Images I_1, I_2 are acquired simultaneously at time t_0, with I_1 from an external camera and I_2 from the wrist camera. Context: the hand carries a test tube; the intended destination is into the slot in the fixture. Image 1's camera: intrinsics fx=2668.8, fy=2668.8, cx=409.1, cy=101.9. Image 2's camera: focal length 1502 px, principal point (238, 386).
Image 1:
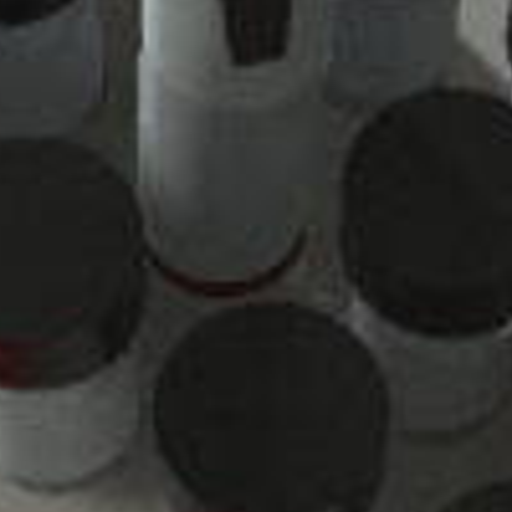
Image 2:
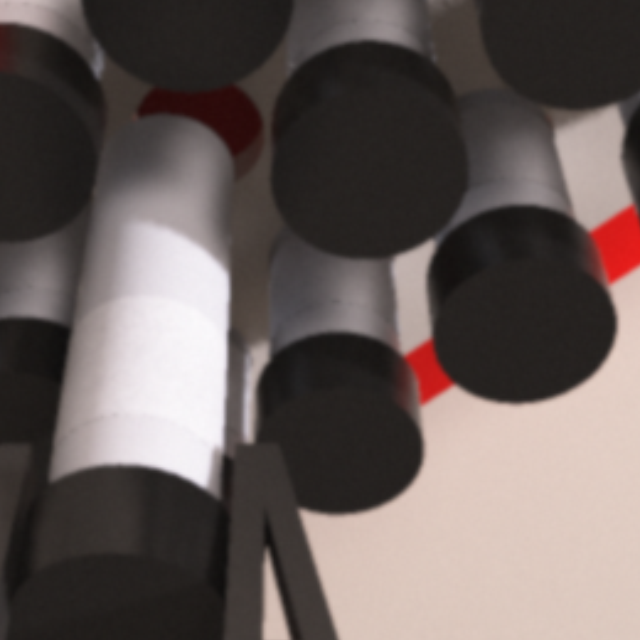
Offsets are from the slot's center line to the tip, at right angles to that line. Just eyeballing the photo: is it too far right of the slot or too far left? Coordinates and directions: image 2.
It's too far left.
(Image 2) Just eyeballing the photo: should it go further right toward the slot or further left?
It should go further right.
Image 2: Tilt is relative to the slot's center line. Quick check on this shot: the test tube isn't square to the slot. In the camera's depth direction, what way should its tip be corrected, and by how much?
Away from the camera, 3.6°
